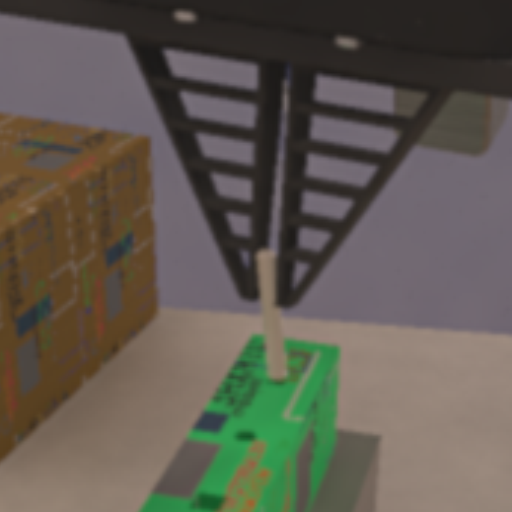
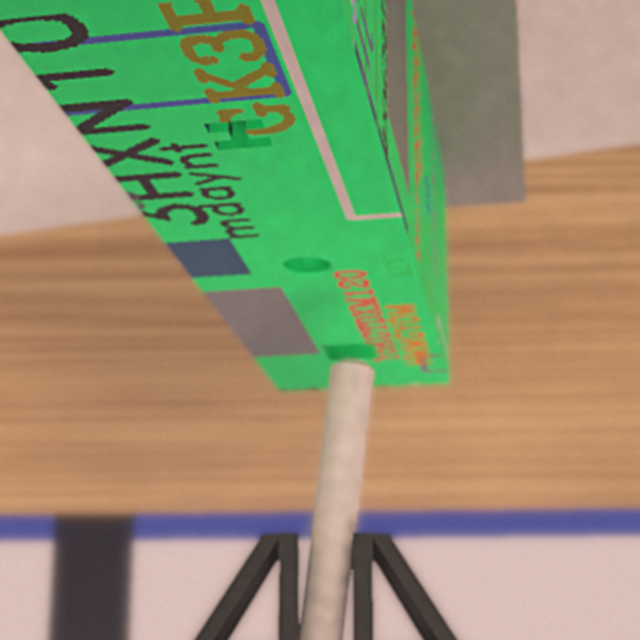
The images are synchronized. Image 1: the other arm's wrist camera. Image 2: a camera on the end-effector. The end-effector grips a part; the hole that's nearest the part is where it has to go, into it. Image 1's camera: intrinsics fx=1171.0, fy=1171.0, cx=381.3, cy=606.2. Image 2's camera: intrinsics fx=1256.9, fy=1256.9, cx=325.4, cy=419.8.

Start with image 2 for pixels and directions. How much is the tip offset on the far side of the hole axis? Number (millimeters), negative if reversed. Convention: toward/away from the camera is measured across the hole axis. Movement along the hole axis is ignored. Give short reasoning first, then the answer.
Image 2: tip at (353, 363), hole at (307, 266)
Image 1: tip at (277, 377), hole at (245, 435)
Let g be the gap along the axis, d the offset away from image 2's camera, and s the offset to the right in image 2
s ≈ 4.7 mm
In image 2 it looks 9.3 mm out along the axis: 0.93 g + 0.37 d - 0.01 s = 9.3
In image 1 it looks 13.5 mm out along the axis: 0.87 g - 0.44 d - 0.21 s = 13.5
Solving: g = 13.0 mm, d = -7.3 mm
Answer: -7.3
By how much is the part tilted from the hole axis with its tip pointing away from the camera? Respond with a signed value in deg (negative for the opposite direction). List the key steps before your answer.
If it were straight, the part would be seen about 73° from end-on
It's seen about 73° from end-on
Its rear end leans 73 - 73 = 0°
Answer: 0
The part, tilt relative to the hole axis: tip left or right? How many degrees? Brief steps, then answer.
Tip at (353, 363)
20 mm back along its center line: (329, 565)
If it were straight, that would be at (354, 566)
The difference has a component of 25.0 px left
At about 10.65 px/mm, that's 25.0 / 10.65 = 2.3 mm
Its rear end leans asin(2.3 / 20) = 7° that way, so its tip points right
Answer: Right, 7 degrees
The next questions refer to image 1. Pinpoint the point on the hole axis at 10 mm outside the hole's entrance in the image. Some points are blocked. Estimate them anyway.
(245, 397)
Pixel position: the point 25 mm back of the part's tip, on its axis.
(267, 271)
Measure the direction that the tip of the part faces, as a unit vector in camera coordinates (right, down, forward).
[0.04, 0.82, 0.57]
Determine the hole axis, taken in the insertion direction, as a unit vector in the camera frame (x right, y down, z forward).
[-0.07, 0.79, 0.61]
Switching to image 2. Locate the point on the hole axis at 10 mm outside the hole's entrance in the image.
(306, 356)
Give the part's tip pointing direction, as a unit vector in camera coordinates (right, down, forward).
[0.12, -0.96, 0.25]
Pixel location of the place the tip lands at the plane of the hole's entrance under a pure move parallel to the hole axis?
(352, 240)
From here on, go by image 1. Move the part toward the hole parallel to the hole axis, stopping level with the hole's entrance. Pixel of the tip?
(276, 426)
